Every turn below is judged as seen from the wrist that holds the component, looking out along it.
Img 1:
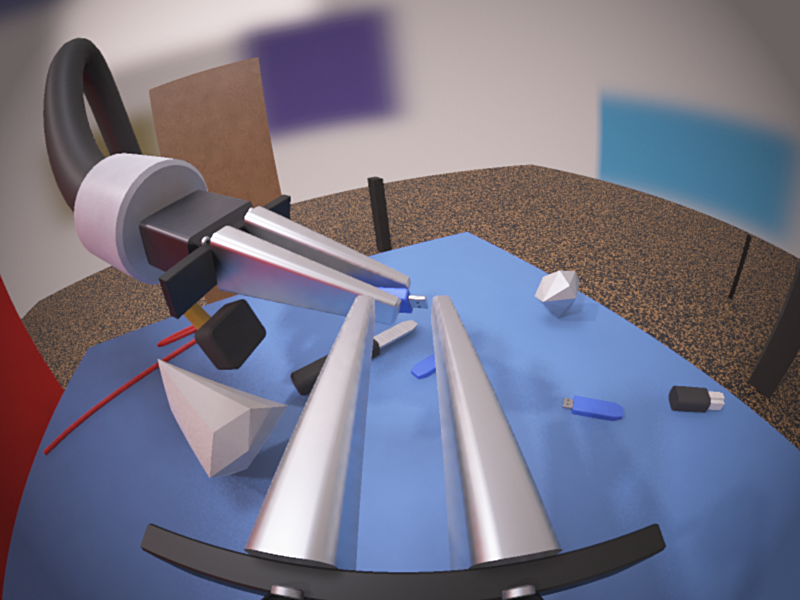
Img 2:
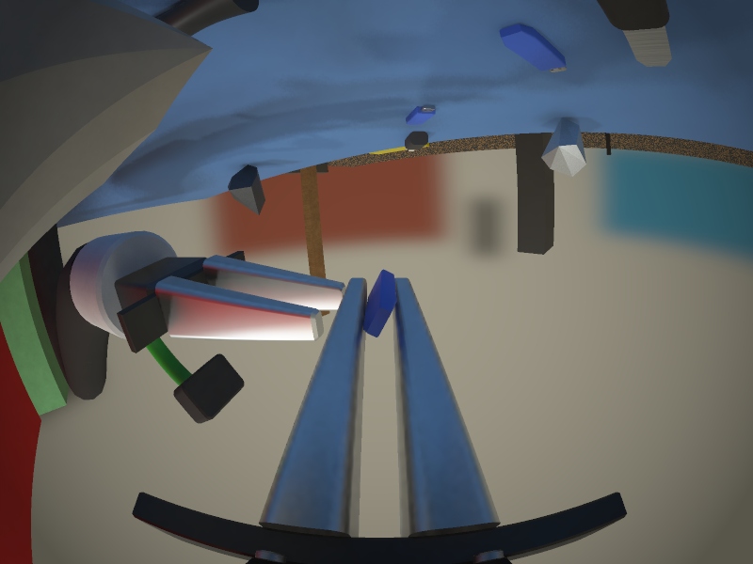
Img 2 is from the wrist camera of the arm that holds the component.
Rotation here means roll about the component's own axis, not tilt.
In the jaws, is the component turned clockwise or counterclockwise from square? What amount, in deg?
clockwise, 26 degrees
